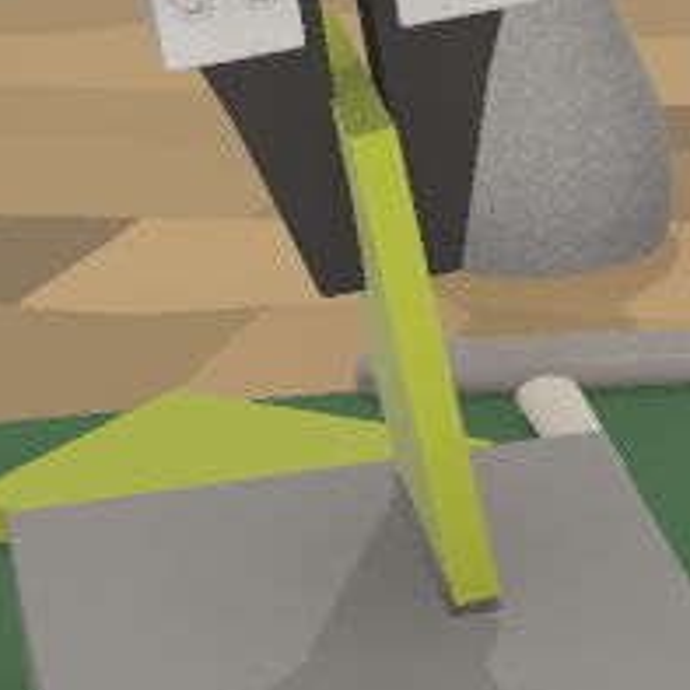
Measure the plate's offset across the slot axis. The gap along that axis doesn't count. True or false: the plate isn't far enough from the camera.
True
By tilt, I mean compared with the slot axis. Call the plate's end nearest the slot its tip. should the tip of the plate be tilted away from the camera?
no
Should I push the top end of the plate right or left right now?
Right
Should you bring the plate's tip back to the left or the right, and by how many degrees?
The left, 7°
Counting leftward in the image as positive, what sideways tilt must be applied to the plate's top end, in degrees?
-7°
